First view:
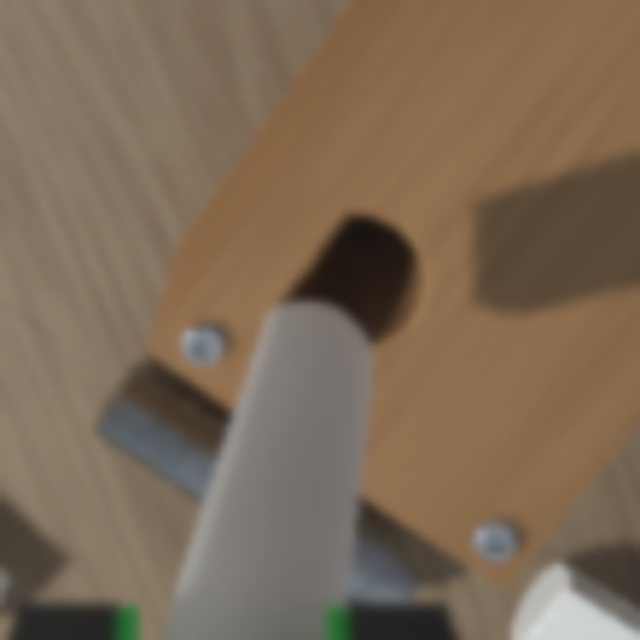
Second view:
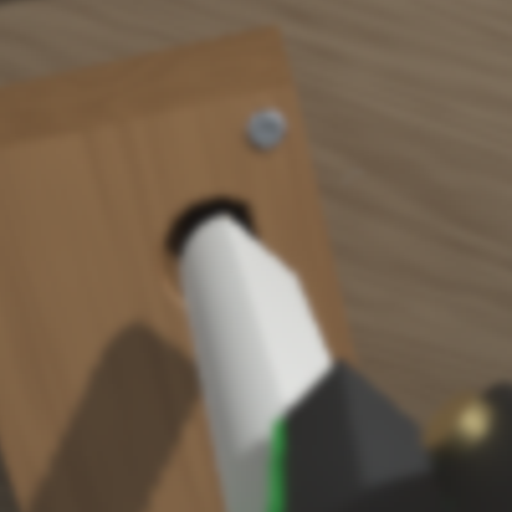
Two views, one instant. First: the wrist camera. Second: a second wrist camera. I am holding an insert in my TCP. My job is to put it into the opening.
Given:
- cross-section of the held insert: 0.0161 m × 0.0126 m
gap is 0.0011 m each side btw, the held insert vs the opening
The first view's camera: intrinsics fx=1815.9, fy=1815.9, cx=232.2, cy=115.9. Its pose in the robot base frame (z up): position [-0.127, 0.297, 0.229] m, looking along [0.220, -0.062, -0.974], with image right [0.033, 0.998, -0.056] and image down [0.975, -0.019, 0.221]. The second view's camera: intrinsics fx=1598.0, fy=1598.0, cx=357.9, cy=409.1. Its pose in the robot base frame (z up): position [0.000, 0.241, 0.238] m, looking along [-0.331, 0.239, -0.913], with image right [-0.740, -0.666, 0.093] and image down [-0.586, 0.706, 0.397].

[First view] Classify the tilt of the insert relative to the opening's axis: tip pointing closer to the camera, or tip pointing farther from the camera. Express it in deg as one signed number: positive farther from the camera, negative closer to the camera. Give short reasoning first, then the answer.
Tip at [306, 365]
50 mm back along its center line: [266, 536]
If it were straight, that would be at [297, 558]
The difference has a component of 20.4 px closer to the camera
At about 10.01 px/mm, that's 20.4 / 10.01 = 2.0 mm
Its back end leans asin(2.0 / 50) = 2° that way, so its tip points farther from the camera
So: 2
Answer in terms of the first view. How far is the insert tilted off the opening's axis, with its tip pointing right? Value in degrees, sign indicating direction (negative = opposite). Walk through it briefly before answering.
Tip at [306, 365]
50 mm back along its center line: [266, 536]
If it were straight, that would be at [297, 558]
The difference has a component of 31.2 px left
At about 10.85 px/mm, that's 31.2 / 10.85 = 2.9 mm
Its back end leans asin(2.9 / 50) = 3° that way, so its tip points right
So: 3
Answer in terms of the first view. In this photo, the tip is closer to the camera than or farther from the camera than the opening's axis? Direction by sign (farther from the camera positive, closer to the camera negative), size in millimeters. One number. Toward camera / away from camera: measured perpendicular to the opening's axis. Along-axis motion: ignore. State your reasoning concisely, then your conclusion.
The first view: tip at [306, 365], opening at [354, 283]
The second view: tip at [237, 269], opening at [221, 258]
Let g be the gap along the axis, d the offset away from the first view's camera, and s the offset to the right in the first view
s ≈ -5.9 mm
In the first view it looks 9.7 mm out along the axis: 0.31 g + 0.95 d + 0.04 s = 9.7
In the second view it looks 1.6 mm out along the axis: 0.31 g - 0.66 d + 0.68 s = 1.6
Solving: g = 23.8 mm, d = 2.7 mm
So: 2.7
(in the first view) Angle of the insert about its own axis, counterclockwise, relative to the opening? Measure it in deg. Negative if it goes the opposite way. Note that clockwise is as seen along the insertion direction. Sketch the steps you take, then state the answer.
Across its tip, its midline runs from [257, 363] to [355, 367]
Matched to the opening, that would run from [266, 337] to [346, 394]
So it's rolled about 34° counterclockwise
So: 34
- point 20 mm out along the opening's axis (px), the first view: [356, 334]
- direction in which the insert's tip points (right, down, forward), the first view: [0.11, -0.18, 0.98]
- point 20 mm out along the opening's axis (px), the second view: [223, 301]
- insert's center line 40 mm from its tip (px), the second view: [269, 372]
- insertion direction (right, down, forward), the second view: [-0.09, -0.40, 0.91]
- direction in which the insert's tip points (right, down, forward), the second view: [-0.16, -0.38, 0.91]
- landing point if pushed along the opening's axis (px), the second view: [234, 220]
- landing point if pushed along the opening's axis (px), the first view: [309, 301]
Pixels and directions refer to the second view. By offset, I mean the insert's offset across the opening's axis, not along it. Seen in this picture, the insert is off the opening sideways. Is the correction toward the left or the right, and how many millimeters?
Toward the left, 2.3 mm
